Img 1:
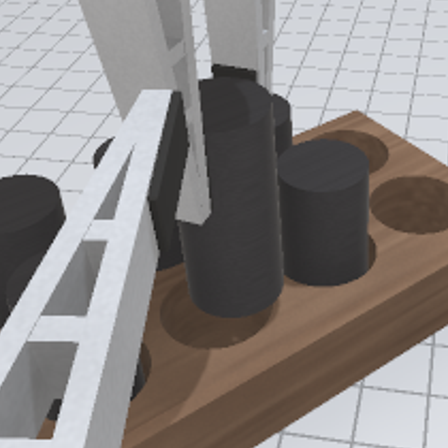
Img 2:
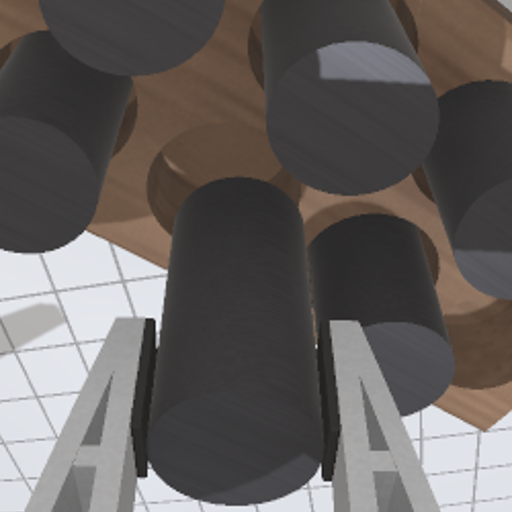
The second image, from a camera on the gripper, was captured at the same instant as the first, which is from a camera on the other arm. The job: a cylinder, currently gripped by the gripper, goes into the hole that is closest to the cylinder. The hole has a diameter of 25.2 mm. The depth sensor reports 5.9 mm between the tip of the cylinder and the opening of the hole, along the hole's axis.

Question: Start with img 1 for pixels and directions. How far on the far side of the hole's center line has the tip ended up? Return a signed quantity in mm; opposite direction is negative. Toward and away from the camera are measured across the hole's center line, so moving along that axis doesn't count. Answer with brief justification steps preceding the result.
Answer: Img 1: tip at (236, 283), hole at (216, 306)
Img 2: tip at (238, 232), hole at (223, 191)
Let g be the gap along the axis, d the offset away from img 1's camera, and s the offset to the right in img 1
s ≈ 4.9 mm
In img 1 it looks 4.2 mm out along the axis: 0.72 g + 0.69 d - 0.01 s = 4.2
In img 2 it looks 6.5 mm out along the axis: 0.52 g - 0.47 d + 0.71 s = 6.5
Solving: g = 5.9 mm, d = 0.0 mm
Final answer: 0.0

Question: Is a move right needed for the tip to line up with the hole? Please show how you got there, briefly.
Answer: Tip at (236, 283), hole at (216, 306)
Gap along the axis ≈ 5.9 mm
Pushed straight in, it lands at (238, 303)
Its miss has a component of 22.1 px right
Scale that way ≈ 4.51 px/mm
Offset = 22.1 / 4.51 = 4.9 mm
Final answer: no

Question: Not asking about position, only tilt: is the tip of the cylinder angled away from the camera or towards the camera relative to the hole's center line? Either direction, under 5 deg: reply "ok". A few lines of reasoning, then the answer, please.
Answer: Tip at (236, 283)
30 mm back along its center line: (224, 172)
If it were straight, that would be at (224, 172)
The difference has a component of 0.0 px towards the camera
At about 2.84 px/mm, that's 0.0 / 2.84 = 0.0 mm
Its tail end leans asin(0.0 / 30) = 0° that way
Final answer: ok
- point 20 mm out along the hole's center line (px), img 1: (207, 237)
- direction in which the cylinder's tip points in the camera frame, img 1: [0.02, 0.83, 0.55]
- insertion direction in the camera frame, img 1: [0.02, 0.83, 0.55]
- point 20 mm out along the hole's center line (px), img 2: (220, 263)
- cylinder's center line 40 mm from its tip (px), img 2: (235, 417)
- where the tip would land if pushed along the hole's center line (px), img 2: (239, 213)

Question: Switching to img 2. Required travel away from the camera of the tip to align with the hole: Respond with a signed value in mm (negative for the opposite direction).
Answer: -4.1

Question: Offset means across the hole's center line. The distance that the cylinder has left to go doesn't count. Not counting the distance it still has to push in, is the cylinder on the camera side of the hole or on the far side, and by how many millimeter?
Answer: On the far side, 4.1 mm.
